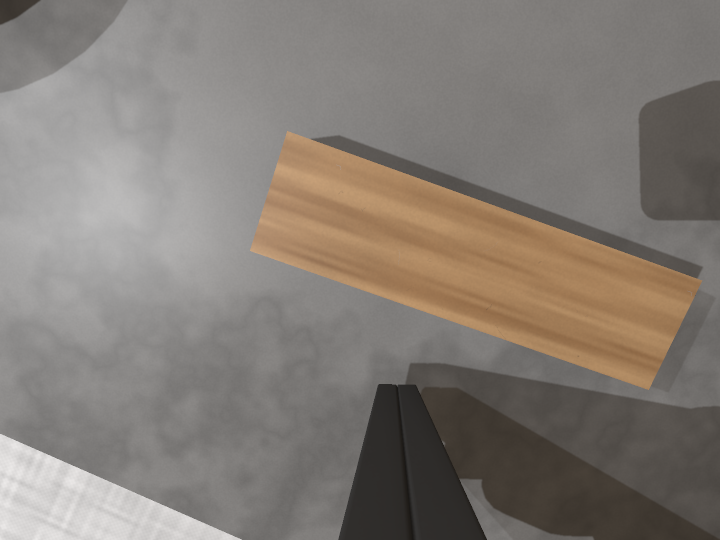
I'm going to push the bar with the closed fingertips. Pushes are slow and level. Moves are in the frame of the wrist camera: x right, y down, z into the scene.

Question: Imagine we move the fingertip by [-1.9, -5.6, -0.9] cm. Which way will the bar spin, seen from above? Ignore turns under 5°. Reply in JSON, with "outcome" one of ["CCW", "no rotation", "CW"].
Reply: {"outcome": "CW"}

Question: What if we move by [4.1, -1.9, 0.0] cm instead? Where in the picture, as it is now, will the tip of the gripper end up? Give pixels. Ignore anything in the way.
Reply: [520, 343]

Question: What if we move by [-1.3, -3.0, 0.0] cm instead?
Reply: [354, 312]

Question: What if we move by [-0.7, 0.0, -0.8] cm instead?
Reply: [373, 411]
